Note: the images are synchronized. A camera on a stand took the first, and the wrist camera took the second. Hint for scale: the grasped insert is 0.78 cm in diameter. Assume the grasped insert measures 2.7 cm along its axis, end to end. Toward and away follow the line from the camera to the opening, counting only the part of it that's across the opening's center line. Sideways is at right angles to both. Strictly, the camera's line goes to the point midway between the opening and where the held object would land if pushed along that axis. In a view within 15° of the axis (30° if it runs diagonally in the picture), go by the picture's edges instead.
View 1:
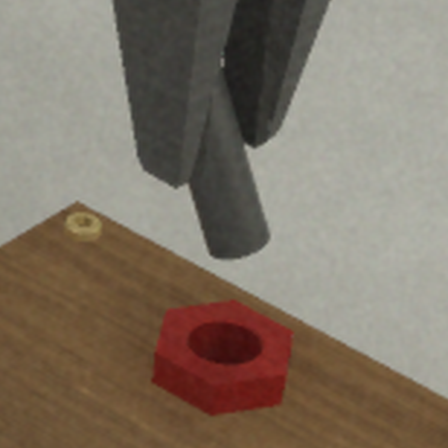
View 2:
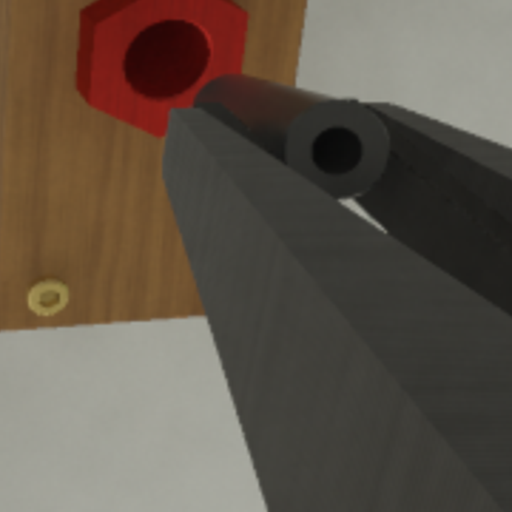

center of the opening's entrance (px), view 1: (224, 341)
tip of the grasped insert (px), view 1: (239, 243)
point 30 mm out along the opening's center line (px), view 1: (250, 134)
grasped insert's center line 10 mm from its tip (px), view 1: (218, 171)
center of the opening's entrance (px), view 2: (167, 60)
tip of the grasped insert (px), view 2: (233, 114)
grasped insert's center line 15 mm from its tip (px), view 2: (285, 132)
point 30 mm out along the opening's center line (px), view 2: (302, 198)
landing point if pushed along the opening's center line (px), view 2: (176, 57)
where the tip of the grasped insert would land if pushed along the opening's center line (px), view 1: (227, 337)
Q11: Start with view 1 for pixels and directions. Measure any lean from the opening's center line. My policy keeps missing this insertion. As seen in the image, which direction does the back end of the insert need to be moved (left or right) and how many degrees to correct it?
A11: Right, 21 degrees
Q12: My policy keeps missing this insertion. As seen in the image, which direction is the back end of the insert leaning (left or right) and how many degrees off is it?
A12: Left, 21 degrees
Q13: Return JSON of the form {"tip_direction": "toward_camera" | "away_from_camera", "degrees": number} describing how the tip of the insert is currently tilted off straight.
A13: {"tip_direction": "toward_camera", "degrees": 4}
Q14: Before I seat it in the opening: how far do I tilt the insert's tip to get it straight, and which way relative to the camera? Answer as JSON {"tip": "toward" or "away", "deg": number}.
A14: {"tip": "away", "deg": 4}
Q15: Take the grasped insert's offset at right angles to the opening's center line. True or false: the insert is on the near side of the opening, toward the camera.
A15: False
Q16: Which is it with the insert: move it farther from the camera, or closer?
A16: Move it closer to the camera, 1 mm.
